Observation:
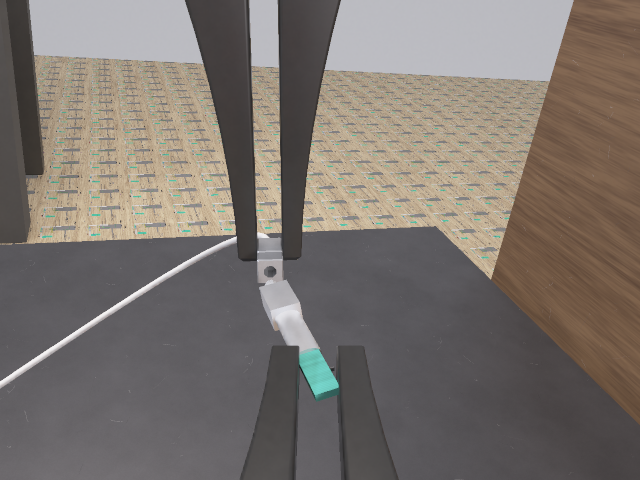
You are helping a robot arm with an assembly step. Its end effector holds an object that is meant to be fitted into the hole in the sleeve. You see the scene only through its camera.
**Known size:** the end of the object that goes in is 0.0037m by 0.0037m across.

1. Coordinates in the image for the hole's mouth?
(270, 271)
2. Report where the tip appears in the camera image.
(270, 285)
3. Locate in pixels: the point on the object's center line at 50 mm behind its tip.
(312, 364)
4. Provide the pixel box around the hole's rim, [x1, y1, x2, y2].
[264, 266, 276, 277]
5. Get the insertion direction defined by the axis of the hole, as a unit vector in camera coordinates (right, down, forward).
[-0.08, -0.33, 0.94]
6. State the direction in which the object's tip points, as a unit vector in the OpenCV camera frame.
[-0.28, -0.32, 0.90]
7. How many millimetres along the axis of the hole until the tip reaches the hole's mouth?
11 mm
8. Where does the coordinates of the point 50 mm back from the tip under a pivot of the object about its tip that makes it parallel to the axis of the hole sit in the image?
(272, 366)
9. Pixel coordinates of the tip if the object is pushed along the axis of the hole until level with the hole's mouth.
(270, 271)
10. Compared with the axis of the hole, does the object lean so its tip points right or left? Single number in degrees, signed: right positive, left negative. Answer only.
-12
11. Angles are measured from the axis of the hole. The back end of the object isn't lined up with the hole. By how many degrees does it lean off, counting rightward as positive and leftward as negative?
+12°
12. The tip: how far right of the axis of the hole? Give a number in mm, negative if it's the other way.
0
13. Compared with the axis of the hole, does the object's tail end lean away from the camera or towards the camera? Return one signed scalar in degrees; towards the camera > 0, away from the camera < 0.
0
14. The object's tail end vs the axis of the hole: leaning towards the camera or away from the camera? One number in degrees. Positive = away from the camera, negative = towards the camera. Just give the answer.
0
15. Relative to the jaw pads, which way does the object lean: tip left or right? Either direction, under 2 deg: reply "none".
Left
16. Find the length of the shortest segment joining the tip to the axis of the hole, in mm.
0 mm
